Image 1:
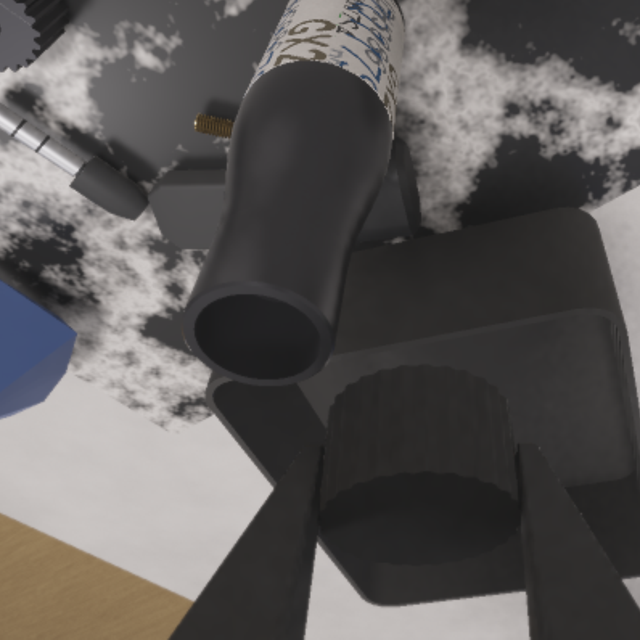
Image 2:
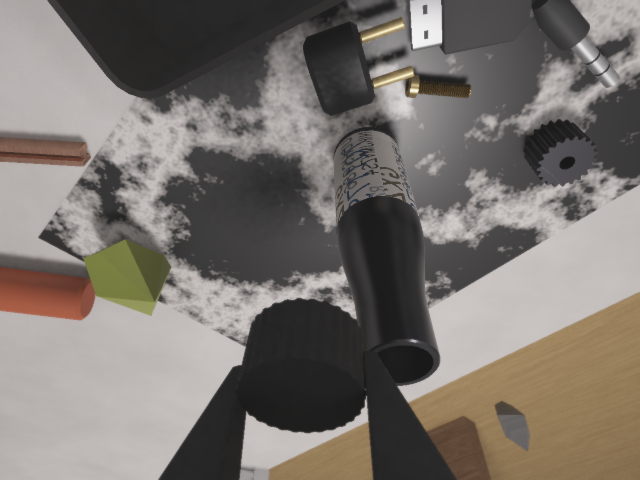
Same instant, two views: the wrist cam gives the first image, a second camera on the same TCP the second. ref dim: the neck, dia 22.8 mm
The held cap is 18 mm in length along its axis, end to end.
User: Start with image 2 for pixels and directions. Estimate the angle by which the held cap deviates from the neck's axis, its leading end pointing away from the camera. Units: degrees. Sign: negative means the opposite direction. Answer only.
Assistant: 3
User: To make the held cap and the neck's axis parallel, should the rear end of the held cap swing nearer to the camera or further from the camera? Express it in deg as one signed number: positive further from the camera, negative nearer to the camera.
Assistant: 3
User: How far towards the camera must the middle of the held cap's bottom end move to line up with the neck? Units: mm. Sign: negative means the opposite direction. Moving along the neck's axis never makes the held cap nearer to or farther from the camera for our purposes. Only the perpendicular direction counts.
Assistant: -16.2
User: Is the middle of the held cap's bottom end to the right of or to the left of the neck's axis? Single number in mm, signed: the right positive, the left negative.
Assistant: -25.1
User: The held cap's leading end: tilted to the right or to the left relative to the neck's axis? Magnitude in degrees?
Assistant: Right, 3°
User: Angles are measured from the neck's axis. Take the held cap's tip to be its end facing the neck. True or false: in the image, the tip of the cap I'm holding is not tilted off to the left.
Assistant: True
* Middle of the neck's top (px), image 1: [258, 339]
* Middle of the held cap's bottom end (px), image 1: [419, 420]
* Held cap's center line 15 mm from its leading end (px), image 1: [420, 506]
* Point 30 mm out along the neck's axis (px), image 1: [204, 529]
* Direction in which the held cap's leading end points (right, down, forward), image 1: [-0.04, -0.69, 0.72]
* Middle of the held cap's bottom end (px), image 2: [306, 338]
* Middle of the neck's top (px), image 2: [400, 365]
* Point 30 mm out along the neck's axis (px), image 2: [418, 477]
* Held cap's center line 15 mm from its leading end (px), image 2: [301, 389]
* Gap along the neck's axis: 1.2 mm
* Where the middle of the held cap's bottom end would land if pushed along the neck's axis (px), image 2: [306, 335]
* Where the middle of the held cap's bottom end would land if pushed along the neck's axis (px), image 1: [419, 413]
